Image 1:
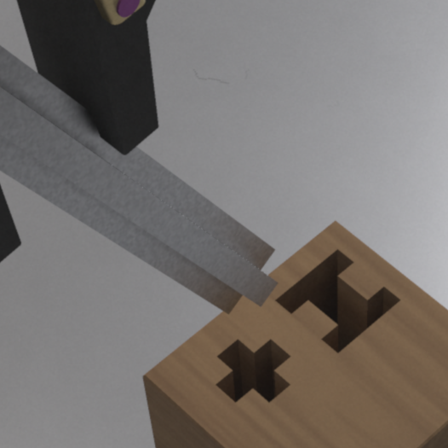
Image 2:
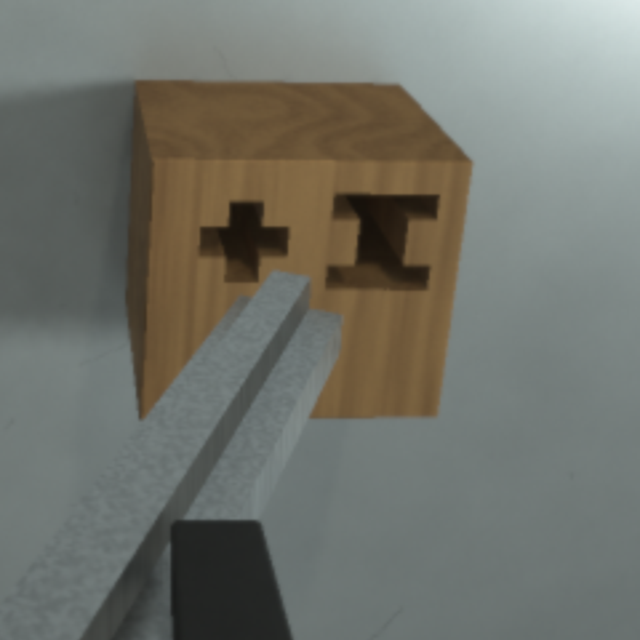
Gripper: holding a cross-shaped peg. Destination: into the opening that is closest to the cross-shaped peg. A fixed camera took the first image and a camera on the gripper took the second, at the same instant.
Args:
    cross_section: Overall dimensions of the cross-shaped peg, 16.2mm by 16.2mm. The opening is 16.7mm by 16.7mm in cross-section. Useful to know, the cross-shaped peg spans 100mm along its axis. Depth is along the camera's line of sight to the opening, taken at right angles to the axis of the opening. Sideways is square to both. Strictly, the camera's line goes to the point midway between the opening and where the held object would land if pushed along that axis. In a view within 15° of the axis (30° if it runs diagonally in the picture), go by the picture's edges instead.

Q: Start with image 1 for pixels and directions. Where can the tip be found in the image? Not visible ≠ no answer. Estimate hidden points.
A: (242, 274)
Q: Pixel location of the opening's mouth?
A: (253, 370)
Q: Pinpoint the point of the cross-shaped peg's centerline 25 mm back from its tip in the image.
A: (184, 235)
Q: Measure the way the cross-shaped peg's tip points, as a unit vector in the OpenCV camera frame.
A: [0.43, 0.29, 0.86]
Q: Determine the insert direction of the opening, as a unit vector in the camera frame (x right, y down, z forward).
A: [0.04, 0.57, 0.82]
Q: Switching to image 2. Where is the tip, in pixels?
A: (289, 322)
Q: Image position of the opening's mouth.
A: (244, 242)
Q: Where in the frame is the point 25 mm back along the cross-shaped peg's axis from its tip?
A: (242, 398)
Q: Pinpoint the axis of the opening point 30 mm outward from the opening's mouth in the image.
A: (276, 333)
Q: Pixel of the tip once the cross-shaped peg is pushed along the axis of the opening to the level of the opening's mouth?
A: (253, 227)
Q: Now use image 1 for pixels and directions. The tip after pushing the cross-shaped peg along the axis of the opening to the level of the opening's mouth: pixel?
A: (248, 358)
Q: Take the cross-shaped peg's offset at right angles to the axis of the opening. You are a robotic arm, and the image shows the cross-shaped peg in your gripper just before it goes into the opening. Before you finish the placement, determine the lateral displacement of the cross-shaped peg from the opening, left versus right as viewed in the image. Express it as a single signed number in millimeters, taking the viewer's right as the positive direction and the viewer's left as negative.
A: -0.8 mm
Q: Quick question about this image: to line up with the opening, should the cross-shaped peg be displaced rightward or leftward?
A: It should be displaced rightward.
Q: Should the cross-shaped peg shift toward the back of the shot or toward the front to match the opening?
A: Toward the front
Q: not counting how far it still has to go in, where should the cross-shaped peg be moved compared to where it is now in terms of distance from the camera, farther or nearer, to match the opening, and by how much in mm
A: nearer, 3.2 mm
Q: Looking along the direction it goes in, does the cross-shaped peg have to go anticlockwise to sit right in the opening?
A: No
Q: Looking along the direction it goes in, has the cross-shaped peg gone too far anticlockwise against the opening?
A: Yes
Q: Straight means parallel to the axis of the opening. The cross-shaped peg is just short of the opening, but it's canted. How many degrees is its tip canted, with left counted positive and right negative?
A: -24°
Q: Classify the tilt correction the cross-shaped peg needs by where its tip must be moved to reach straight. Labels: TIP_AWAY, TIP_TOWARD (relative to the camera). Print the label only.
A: TIP_TOWARD
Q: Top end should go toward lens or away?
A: away
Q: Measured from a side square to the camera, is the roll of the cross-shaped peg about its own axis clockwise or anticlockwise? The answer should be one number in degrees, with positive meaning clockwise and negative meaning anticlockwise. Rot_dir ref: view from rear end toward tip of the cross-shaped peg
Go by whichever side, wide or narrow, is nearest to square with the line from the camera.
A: +2
